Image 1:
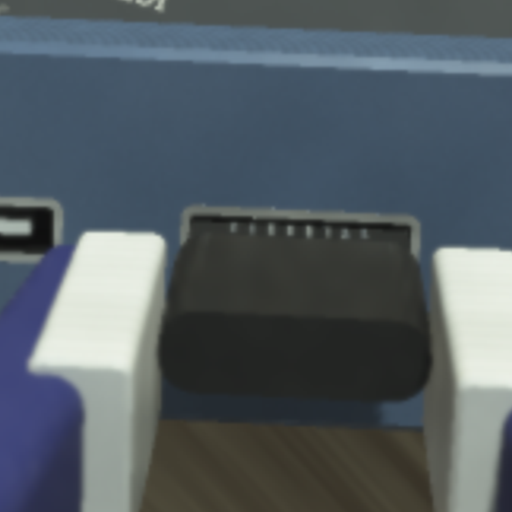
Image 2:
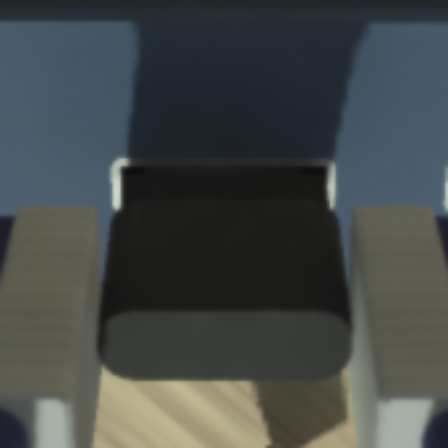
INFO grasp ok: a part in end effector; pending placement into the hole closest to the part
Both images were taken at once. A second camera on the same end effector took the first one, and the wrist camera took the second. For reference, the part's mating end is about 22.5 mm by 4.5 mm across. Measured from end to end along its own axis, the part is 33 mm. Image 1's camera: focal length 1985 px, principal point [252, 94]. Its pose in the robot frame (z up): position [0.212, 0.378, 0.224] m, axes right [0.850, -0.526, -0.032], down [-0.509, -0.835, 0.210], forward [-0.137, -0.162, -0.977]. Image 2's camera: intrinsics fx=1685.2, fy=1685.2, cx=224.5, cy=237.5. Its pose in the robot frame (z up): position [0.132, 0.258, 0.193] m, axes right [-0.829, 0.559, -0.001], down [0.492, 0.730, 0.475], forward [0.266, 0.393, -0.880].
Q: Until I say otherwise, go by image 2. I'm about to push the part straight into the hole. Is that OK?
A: Yes. It's lined up and straight, so slide it straight in.
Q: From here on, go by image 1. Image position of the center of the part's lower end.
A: [298, 245]
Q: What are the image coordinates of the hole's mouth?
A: [299, 242]
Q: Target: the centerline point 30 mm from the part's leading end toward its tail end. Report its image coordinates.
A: [294, 344]
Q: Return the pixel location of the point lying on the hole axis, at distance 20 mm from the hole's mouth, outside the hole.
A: [298, 302]
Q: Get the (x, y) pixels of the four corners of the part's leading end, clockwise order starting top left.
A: [191, 220], [407, 230], [405, 271], [189, 261]
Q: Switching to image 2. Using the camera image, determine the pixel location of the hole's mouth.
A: [223, 186]
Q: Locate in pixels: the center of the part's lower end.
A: [224, 190]
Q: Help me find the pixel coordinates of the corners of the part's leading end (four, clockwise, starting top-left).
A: [123, 172], [326, 172], [325, 208], [124, 208]
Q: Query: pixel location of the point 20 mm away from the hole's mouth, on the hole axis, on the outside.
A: [223, 273]
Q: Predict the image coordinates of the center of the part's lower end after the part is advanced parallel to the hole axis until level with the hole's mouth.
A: [224, 186]
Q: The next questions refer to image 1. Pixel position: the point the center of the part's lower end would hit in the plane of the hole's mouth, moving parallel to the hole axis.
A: [298, 242]
